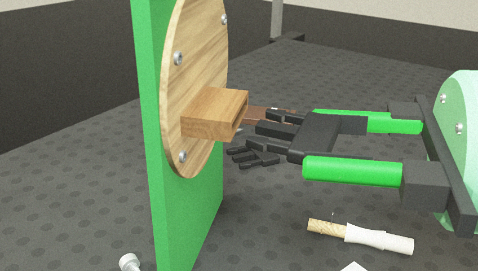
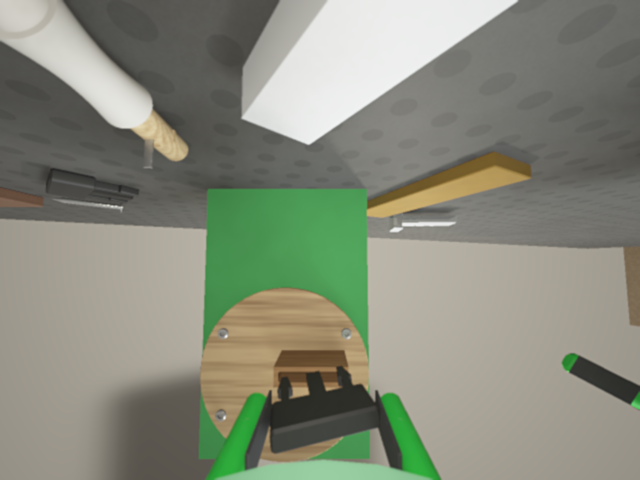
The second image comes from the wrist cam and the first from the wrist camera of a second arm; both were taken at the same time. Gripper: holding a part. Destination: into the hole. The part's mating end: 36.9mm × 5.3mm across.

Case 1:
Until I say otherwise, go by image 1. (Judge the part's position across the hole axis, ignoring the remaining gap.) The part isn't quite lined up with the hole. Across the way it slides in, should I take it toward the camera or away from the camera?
toward
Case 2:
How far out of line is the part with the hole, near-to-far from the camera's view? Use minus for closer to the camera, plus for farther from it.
+0.9 mm
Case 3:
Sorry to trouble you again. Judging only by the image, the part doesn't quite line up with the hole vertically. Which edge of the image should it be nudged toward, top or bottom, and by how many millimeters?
Top, 5.1 mm
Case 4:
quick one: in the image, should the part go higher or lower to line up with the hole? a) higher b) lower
a
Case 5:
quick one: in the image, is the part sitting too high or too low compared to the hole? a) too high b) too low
b
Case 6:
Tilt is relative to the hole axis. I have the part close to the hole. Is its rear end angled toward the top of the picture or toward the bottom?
Bottom
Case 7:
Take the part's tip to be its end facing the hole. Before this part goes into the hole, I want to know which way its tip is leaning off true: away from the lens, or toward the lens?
Away from the lens
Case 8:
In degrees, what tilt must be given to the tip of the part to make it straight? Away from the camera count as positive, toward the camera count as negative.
-9°
